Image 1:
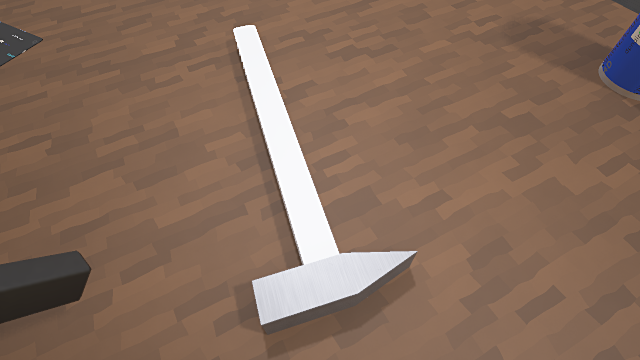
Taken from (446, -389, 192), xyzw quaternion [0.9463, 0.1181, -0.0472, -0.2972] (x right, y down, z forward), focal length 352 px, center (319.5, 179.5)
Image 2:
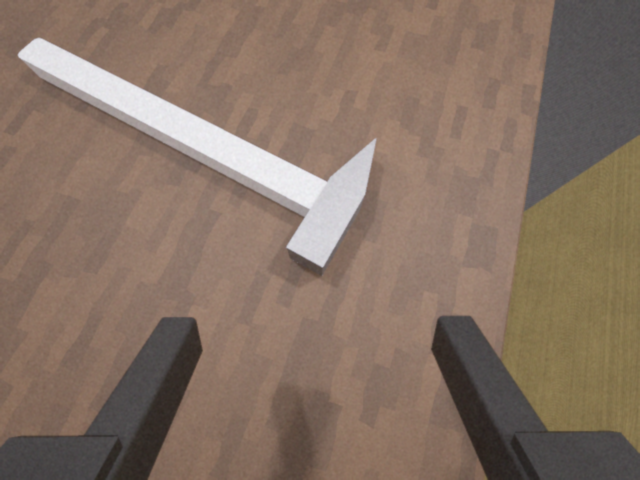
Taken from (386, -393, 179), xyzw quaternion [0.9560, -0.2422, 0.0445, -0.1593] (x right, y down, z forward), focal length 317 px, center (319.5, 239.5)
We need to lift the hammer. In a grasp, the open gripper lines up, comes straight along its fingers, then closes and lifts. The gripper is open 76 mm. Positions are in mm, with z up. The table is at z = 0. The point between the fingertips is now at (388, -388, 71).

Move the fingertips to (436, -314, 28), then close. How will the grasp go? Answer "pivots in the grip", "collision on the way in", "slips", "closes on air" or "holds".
closes on air

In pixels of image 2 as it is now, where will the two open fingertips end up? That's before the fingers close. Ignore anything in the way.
(259, 168) and (398, 168)

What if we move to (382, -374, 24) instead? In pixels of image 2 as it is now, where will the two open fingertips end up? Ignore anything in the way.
(213, 316) and (372, 315)

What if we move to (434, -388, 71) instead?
(325, 267) and (540, 266)

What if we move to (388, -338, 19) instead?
(199, 250) and (344, 250)

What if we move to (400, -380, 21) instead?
(253, 310) and (408, 309)

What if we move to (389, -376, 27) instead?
(225, 311) and (387, 311)

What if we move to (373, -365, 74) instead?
(128, 289) and (358, 288)

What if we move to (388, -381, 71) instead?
(194, 312) and (421, 311)
